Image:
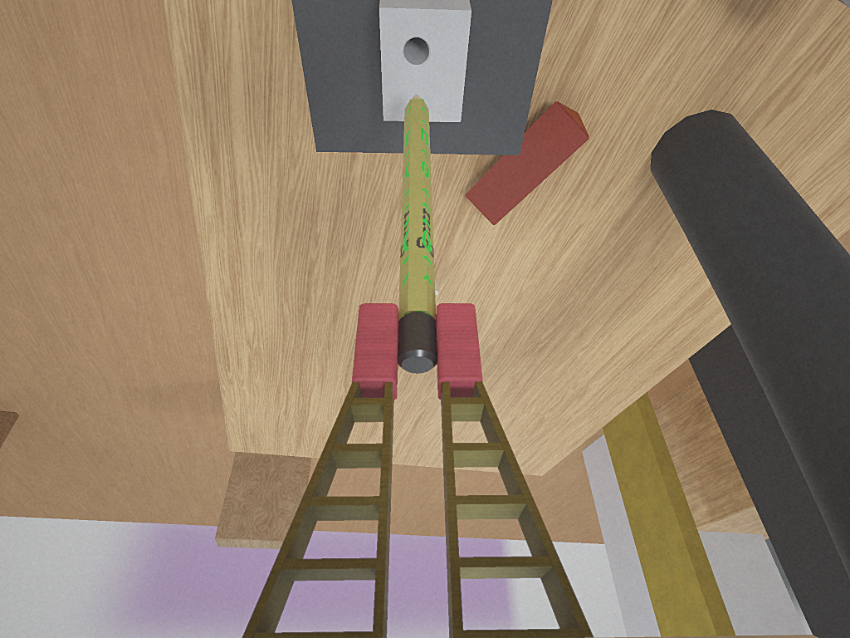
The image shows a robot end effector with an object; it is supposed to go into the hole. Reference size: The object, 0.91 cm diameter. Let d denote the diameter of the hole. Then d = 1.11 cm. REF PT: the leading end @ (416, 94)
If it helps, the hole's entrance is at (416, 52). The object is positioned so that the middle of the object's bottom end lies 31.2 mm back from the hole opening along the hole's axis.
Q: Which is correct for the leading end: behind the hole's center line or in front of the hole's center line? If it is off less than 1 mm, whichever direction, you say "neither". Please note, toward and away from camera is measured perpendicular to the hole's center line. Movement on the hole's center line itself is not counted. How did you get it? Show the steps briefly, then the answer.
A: Leading end at (416, 94), hole at (416, 52)
Gap along the axis ≈ 31.2 mm
Pushed straight in, it lands at (415, 60)
Its miss has a component of 8.3 px away from the viewer
Scale that way ≈ 2.47 px/mm
Offset = 8.3 / 2.47 = 3.4 mm
Answer: behind

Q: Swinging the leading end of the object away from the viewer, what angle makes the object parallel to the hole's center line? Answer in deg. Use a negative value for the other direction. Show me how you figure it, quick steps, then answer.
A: If it were straight, the object would be seen about 26° from end-on
It's seen about 26° from end-on
Its rear end leans 26 - 26 = 0°
Answer: 0

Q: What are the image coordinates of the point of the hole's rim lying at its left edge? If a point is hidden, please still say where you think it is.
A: (403, 52)

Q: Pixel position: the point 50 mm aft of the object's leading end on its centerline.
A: (416, 168)

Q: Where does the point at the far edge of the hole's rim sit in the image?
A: (416, 65)

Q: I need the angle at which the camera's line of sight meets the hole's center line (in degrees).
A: 22 degrees

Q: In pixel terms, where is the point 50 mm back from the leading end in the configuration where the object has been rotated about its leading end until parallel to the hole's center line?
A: (418, 168)
